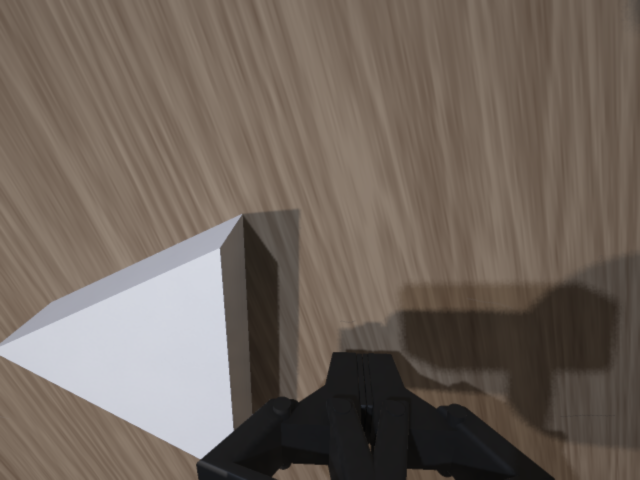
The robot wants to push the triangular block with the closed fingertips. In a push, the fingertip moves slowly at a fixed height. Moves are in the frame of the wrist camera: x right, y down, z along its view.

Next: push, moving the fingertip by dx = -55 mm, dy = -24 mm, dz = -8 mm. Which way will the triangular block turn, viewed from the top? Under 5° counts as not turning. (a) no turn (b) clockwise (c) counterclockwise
c

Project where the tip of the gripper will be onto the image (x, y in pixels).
(179, 300)

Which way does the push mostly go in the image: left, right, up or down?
left

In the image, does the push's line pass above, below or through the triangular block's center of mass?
Above it
